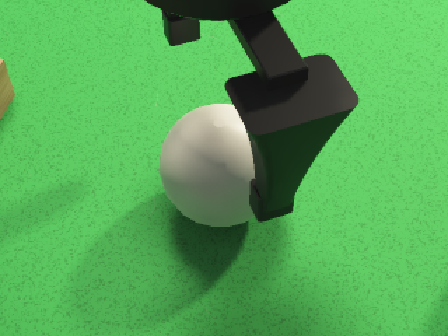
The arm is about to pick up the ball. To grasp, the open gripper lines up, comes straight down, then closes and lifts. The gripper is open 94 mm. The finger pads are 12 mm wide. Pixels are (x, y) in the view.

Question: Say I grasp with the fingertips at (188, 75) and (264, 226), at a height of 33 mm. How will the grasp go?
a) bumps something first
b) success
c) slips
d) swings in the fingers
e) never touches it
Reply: b
